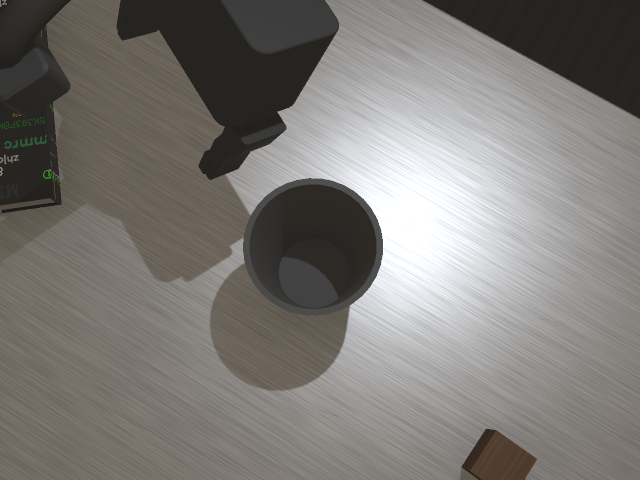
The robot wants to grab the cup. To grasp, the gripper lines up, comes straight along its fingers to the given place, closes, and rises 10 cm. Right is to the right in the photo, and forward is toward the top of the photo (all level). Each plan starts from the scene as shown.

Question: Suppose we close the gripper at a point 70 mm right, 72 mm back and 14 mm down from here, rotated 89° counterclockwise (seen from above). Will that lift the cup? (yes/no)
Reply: yes

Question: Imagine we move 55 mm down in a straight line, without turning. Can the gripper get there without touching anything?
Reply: Yes.

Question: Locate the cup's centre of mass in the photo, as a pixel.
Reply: (313, 261)
